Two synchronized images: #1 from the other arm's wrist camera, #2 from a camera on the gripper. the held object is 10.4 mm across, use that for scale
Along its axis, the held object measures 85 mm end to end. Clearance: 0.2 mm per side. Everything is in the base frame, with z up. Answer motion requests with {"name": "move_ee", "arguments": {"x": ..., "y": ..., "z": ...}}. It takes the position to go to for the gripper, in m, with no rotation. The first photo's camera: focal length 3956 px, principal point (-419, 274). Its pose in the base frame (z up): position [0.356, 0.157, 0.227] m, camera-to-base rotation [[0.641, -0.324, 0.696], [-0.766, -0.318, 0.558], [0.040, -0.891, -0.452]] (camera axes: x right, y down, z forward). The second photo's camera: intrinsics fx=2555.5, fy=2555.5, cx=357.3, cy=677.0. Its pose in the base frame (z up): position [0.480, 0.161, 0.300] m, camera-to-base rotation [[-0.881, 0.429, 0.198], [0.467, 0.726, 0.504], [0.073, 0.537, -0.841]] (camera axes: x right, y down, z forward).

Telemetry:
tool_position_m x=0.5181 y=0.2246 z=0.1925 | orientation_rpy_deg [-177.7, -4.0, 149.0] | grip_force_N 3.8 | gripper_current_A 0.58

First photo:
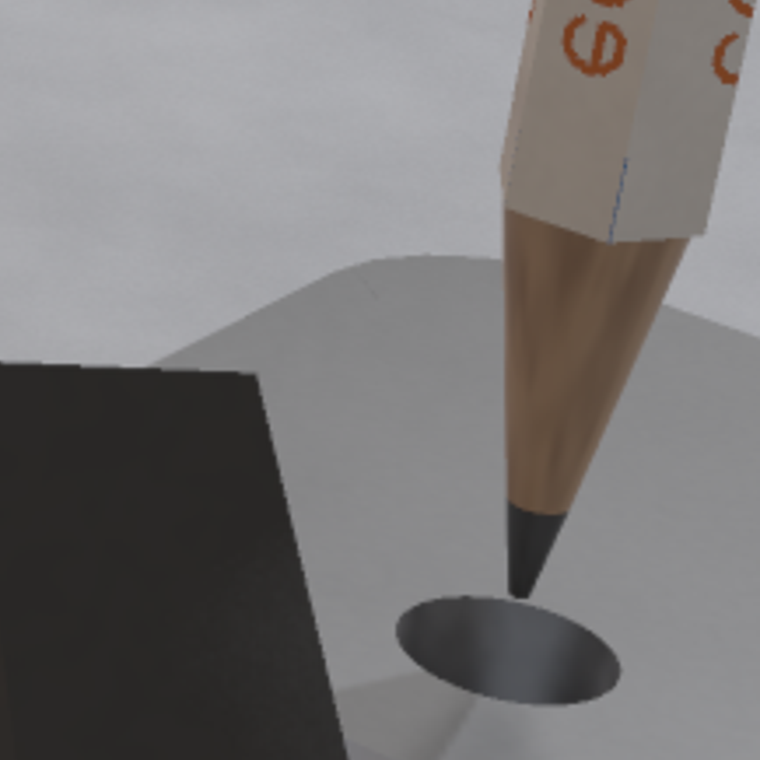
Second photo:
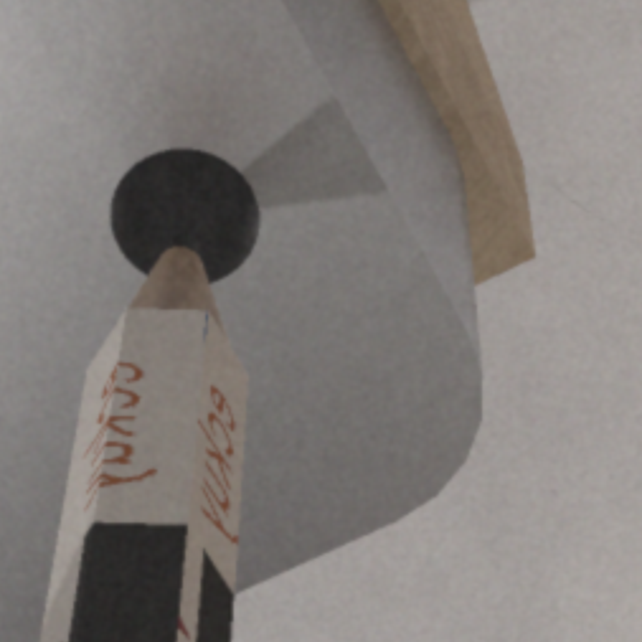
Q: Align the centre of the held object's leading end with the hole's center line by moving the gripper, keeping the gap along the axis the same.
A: {"name": "move_ee", "arguments": {"x": 0.5182, "y": 0.2246, "z": 0.1925}}

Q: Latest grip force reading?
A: 3.8 N

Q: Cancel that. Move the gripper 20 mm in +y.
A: {"name": "move_ee", "arguments": {"x": 0.5181, "y": 0.2446, "z": 0.1925}}
